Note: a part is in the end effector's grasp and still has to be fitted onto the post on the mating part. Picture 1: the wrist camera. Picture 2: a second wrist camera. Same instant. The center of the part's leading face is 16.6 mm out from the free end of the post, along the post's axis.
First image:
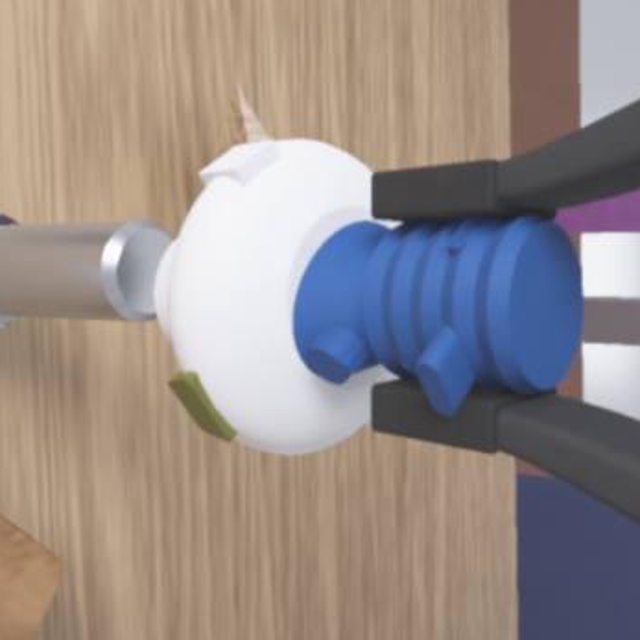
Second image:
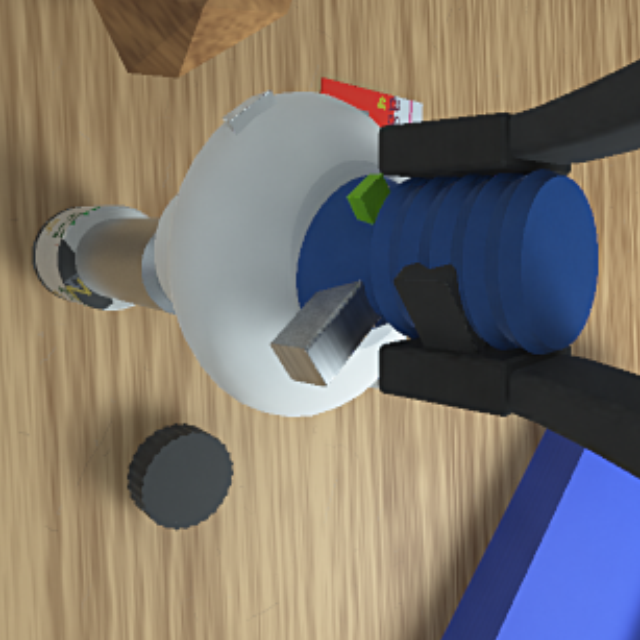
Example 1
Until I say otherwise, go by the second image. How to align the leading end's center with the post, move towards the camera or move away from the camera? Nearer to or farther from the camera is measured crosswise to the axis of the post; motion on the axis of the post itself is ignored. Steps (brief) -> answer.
The second image: leading end at [217, 249], post at [195, 267]
The first image: leading end at [216, 292], post at [151, 270]
Let g be the gap along the axis, d the offset away from the second image's camera, and s the offset downward in the second image
s ≈ -4.3 mm
In the second image it looks 3.9 mm out along the axis: 0.39 g + 0.92 d + 0.03 s = 3.9
In the first image it looks 13.0 mm out along the axis: 0.69 g - 0.72 d + 0.08 s = 13.0
Solving: g = 16.6 mm, d = -2.6 mm
Answer: away
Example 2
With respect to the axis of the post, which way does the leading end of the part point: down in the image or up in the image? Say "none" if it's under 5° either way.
none
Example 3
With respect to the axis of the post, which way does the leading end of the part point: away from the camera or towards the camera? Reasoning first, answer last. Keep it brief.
If it were straight, the part would be seen about 25° from end-on
It's seen about 36° from end-on
Its rear end leans 36 - 25 = 11° away from the camera, so its leading end points towards the camera
Answer: towards
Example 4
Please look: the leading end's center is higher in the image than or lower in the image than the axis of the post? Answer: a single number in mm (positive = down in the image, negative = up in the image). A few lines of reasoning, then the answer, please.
Leading end at [217, 249], post at [195, 267]
Gap along the axis ≈ 16.6 mm
Pushed straight on, it lands at [186, 247]
Its miss has a component of 18.9 px up in the image
Scale that way ≈ 4.44 px/mm
Offset = 18.9 / 4.44 = 4.3 mm
Answer: -4.3
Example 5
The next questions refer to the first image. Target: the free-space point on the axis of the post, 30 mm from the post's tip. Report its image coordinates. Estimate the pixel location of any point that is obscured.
[259, 271]
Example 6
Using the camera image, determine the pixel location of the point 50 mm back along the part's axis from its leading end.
[399, 299]
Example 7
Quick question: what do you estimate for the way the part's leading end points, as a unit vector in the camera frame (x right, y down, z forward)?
[-0.79, 0.00, 0.62]
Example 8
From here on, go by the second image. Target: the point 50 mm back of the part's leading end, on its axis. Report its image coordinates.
[407, 256]
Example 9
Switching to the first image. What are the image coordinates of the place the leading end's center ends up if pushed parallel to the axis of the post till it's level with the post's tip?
[158, 291]
